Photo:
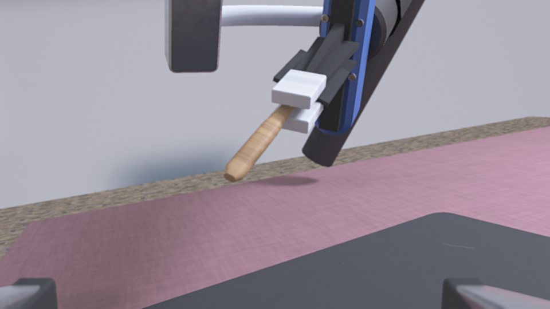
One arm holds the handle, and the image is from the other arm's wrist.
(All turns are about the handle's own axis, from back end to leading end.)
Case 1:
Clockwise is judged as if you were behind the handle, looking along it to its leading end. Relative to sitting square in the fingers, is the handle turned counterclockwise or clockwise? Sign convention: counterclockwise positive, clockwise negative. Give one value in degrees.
16
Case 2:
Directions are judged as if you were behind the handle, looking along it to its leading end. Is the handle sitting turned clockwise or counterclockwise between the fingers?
counterclockwise
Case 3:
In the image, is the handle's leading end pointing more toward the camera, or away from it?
toward
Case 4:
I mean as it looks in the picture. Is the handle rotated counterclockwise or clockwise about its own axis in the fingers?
clockwise
